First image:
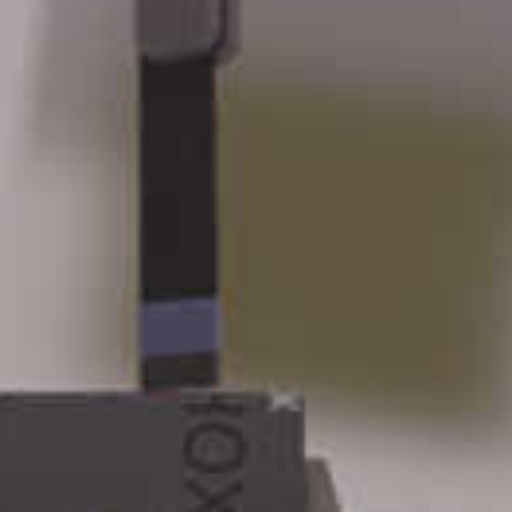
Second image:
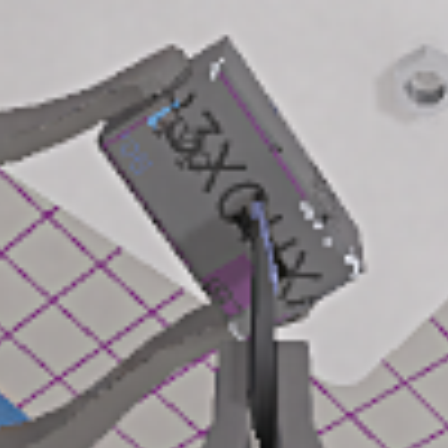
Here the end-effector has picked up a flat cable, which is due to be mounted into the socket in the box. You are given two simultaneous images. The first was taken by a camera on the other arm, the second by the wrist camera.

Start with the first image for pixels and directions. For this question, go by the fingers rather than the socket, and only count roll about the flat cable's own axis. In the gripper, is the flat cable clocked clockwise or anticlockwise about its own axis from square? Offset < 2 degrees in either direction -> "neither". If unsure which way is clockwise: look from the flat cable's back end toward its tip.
anticlockwise

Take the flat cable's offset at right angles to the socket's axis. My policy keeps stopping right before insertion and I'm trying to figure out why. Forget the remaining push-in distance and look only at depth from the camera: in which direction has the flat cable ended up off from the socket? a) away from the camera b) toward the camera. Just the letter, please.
a

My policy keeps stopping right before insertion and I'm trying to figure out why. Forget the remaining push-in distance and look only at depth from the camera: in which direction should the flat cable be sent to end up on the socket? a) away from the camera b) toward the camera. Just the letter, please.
b

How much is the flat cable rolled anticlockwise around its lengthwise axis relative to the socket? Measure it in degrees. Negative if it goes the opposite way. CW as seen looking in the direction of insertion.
-22
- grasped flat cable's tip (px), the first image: [178, 389]
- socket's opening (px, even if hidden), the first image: [200, 404]
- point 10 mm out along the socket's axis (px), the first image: [200, 314]
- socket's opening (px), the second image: [261, 246]
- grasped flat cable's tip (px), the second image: [265, 228]
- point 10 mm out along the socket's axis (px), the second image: [259, 276]
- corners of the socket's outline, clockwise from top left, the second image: [231, 216], [244, 208], [291, 275], [278, 283]
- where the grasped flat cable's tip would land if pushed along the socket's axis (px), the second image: [265, 222]
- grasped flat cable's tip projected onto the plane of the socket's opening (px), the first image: [178, 406]
